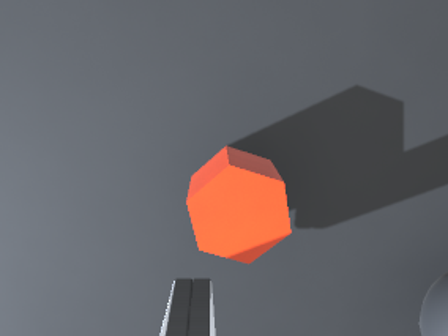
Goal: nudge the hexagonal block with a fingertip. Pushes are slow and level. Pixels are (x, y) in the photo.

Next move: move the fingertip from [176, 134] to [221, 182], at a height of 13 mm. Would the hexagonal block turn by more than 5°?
No
